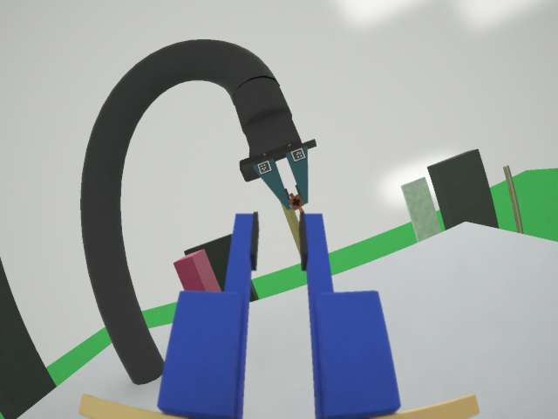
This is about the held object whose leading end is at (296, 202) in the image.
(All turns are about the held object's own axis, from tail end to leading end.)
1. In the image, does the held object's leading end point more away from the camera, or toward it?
toward
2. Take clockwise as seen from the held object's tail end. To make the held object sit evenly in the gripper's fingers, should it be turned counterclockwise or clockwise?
counterclockwise
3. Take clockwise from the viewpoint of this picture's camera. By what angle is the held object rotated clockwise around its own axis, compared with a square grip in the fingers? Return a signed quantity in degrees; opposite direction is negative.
-13
